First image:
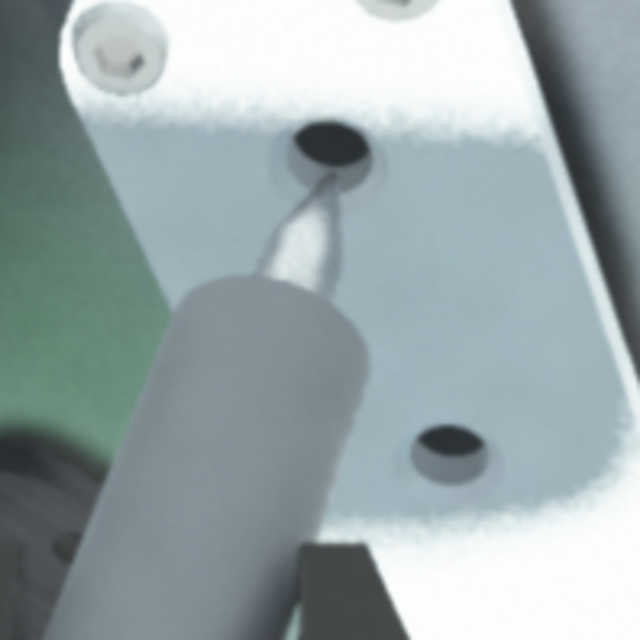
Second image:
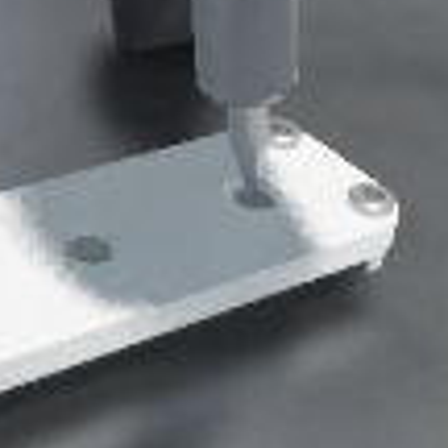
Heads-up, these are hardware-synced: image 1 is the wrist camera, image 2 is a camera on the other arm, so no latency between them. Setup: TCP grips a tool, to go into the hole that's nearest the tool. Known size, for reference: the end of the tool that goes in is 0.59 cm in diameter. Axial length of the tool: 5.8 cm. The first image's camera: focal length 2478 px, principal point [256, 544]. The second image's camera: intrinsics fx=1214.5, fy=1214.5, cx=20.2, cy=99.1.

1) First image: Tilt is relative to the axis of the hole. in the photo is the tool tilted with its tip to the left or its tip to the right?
right
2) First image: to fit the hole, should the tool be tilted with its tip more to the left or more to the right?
left
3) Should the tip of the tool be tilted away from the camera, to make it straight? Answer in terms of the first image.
Yes
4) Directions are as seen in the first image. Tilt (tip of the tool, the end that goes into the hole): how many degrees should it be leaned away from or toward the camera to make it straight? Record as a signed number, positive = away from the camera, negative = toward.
10°
